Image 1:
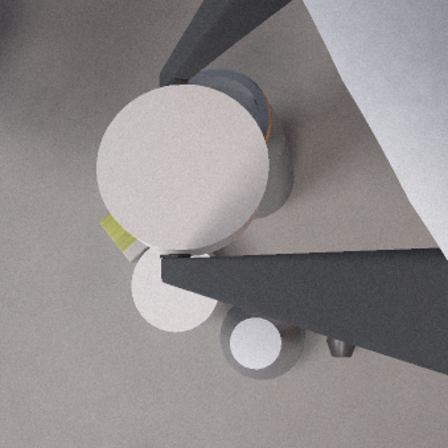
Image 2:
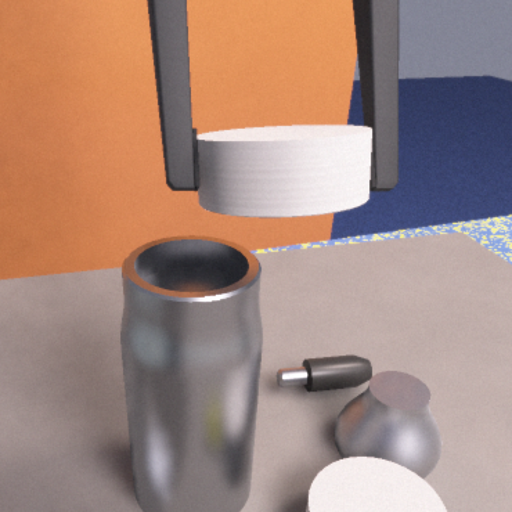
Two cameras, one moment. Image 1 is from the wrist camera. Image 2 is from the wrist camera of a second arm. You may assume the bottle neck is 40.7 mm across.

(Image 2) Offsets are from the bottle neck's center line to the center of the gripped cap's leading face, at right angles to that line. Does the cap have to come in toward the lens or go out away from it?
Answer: in
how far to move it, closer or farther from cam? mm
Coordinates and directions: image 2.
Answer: closer, 2.0 mm
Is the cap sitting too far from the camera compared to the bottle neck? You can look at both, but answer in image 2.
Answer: Yes
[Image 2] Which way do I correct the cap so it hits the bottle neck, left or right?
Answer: left
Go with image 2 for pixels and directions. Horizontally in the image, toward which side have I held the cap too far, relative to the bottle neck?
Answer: The right.
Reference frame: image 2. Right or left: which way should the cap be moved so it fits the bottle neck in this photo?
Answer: left
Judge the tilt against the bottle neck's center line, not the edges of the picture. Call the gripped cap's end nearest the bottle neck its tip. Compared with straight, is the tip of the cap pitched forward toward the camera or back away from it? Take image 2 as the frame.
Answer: The tip is pitched forward toward the camera.
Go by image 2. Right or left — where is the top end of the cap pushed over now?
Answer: It is pushed over to the left.
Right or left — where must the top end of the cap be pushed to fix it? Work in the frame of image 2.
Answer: It must be pushed to the right.
